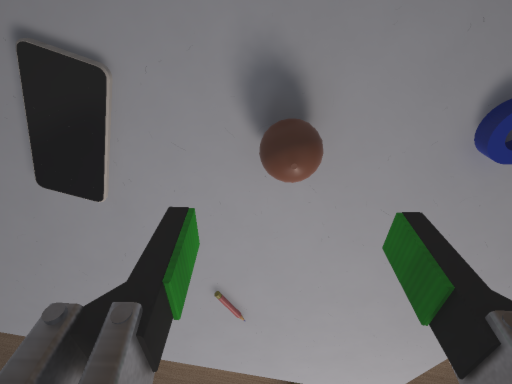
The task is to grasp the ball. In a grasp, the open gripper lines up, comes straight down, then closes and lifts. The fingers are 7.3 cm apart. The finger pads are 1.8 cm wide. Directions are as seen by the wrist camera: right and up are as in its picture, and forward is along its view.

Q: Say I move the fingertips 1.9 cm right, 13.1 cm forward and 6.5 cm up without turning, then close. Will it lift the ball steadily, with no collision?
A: Yes.

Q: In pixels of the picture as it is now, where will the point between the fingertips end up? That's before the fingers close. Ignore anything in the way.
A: [293, 134]

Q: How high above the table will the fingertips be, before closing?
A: 3.3 cm
